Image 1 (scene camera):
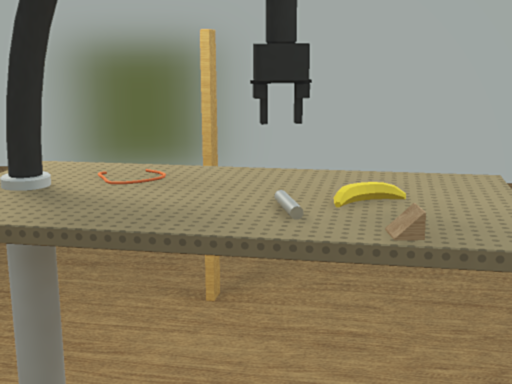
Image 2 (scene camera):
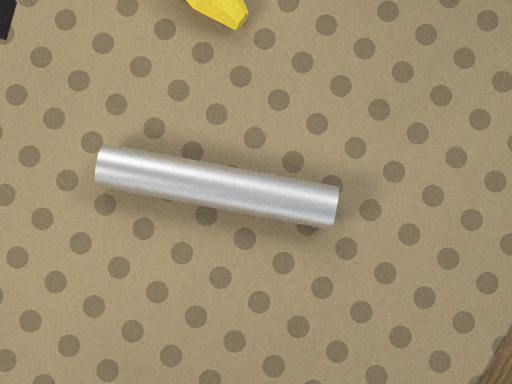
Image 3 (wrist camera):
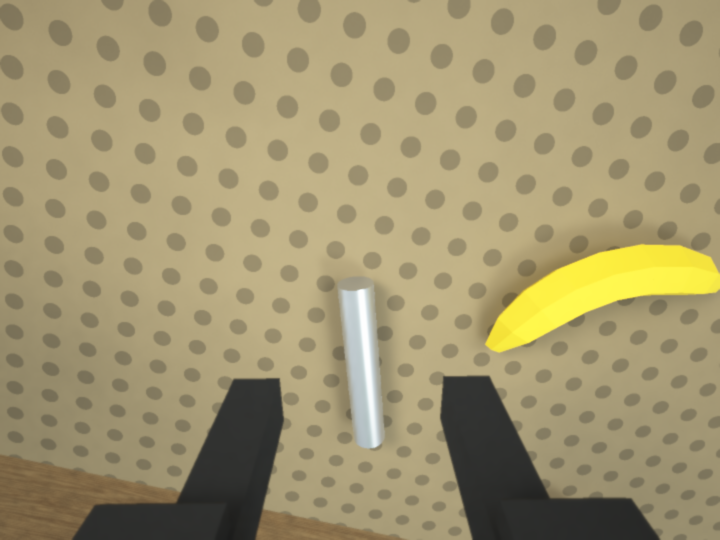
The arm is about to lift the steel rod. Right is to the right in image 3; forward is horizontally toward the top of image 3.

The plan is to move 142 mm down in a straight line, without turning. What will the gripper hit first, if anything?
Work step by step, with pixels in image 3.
Path of the gripper's tip: (361, 394) to (359, 243)
Height above the table: 130 mm to -12 mm
After 131 mm, a finger hits the table at (401, 239).
Answer: The table
